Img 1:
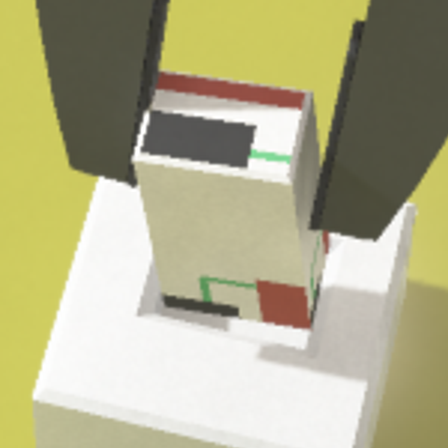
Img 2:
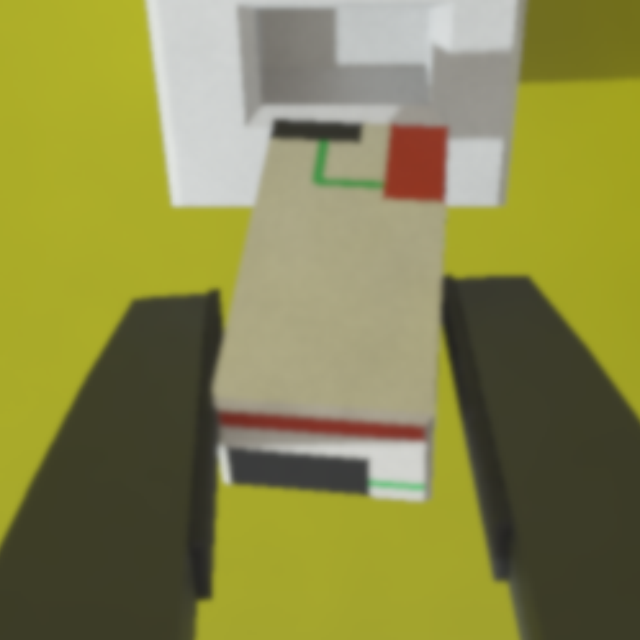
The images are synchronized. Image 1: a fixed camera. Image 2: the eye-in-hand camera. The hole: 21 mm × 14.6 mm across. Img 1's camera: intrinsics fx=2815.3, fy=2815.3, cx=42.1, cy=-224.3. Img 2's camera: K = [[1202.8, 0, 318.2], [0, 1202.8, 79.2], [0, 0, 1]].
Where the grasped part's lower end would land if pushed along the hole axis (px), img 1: (246, 315)
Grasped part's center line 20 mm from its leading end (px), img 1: (235, 200)

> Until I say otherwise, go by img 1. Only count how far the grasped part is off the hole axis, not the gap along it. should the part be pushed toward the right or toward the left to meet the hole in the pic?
toward the left

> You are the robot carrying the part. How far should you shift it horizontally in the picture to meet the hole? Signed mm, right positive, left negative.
-1.0 mm

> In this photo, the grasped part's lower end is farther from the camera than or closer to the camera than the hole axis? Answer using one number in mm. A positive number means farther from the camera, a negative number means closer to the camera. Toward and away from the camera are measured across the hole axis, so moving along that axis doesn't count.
-5.6

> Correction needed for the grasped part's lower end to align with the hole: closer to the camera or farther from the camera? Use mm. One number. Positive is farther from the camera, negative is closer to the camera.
5.6
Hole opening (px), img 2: (344, 67)
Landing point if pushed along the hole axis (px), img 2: (361, 103)
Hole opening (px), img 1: (241, 278)

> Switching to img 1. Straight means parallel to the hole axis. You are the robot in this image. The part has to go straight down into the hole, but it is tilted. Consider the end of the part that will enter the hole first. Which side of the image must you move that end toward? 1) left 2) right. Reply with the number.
1
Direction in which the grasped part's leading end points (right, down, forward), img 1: [0.14, 0.62, 0.77]
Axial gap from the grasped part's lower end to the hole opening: 10.7 mm
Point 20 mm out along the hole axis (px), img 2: (344, 181)
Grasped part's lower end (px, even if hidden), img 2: (362, 161)
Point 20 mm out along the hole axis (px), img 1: (244, 202)
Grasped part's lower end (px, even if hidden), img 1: (248, 276)

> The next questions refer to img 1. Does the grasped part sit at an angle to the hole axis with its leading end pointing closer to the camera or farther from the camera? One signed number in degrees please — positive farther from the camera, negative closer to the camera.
1

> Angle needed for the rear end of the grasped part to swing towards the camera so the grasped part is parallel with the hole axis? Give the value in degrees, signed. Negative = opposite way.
-1

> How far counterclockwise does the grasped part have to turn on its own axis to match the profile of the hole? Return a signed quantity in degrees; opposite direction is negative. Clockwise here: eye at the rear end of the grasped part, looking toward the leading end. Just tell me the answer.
-1
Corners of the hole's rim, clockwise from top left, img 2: (253, 17), (435, 16), (431, 115), (259, 115)
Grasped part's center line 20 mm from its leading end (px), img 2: (344, 295)
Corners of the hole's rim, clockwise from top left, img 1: (178, 215), (328, 249), (305, 342), (152, 307)
